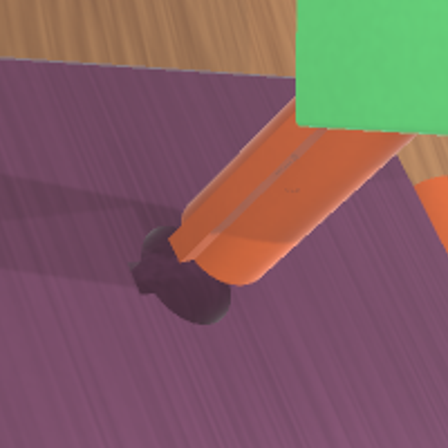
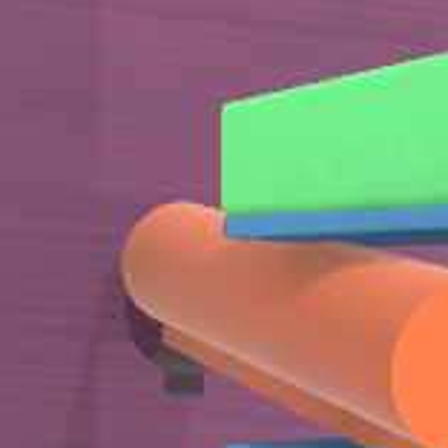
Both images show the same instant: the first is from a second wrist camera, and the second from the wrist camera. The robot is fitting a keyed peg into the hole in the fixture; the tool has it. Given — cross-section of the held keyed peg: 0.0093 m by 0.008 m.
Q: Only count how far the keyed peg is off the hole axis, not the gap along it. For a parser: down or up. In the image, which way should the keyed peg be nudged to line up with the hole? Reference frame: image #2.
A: down
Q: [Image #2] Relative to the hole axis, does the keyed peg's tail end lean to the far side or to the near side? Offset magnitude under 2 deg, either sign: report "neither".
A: neither
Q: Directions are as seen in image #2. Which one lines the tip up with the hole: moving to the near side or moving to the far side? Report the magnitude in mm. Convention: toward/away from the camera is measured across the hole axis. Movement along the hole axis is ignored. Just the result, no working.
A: 1 mm to the far side
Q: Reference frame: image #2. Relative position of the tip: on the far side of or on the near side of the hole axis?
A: near side
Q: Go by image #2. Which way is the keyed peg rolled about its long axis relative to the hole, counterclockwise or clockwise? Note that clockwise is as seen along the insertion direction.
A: counterclockwise
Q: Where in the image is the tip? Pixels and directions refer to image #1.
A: (225, 239)
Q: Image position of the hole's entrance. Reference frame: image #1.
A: (186, 274)
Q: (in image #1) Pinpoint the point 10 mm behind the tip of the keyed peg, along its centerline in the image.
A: (295, 172)
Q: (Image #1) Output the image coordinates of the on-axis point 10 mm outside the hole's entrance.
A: (268, 206)
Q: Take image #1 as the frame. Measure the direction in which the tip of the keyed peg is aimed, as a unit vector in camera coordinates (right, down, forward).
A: [-0.54, 0.58, 0.61]
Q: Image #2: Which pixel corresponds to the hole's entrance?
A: (189, 310)
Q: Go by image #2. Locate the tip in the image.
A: (180, 263)
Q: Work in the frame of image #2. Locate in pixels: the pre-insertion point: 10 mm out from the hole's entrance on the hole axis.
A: (236, 308)
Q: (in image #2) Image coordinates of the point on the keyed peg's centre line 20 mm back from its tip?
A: (280, 299)
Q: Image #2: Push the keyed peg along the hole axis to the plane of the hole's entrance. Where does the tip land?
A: (170, 264)
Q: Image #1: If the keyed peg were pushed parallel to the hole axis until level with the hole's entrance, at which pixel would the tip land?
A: (205, 255)
